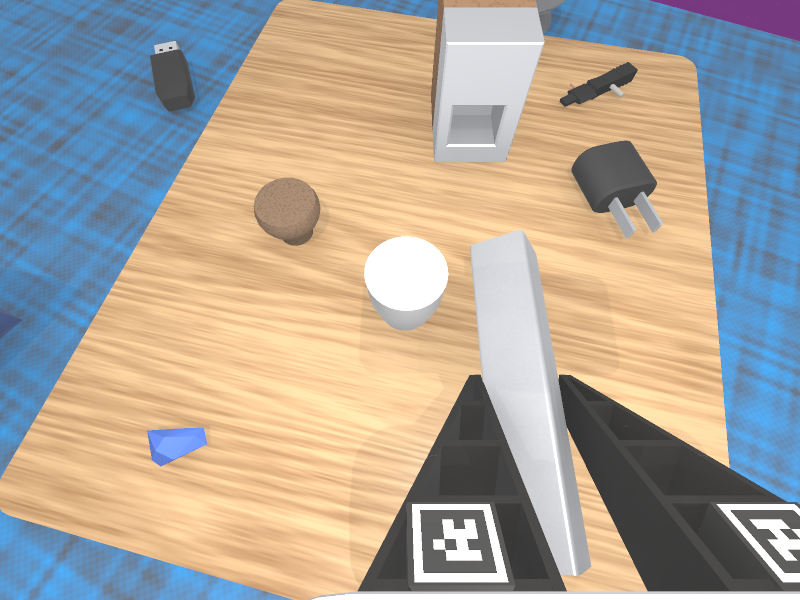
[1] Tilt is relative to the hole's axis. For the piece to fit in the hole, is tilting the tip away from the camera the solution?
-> No
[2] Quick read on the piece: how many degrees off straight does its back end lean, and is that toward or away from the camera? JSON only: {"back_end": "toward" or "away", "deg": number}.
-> {"back_end": "toward", "deg": 2}
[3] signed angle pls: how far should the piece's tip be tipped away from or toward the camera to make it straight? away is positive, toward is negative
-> -2°
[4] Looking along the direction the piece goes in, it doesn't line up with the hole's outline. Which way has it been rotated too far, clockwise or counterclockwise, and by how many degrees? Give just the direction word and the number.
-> counterclockwise 31
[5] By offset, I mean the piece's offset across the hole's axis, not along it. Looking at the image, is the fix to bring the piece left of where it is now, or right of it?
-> The fix is to bring it left.
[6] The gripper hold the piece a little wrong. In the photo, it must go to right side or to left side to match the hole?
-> Left side
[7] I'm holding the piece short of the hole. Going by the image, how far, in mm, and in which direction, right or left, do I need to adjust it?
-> 6 mm, left
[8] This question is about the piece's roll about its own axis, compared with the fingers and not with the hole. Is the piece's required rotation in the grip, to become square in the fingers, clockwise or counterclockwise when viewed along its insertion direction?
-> Clockwise
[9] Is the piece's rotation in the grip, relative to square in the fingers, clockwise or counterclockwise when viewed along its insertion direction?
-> Counterclockwise
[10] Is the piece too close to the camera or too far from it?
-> Too close
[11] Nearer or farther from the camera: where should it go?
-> farther
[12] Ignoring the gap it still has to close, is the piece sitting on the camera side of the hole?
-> Yes
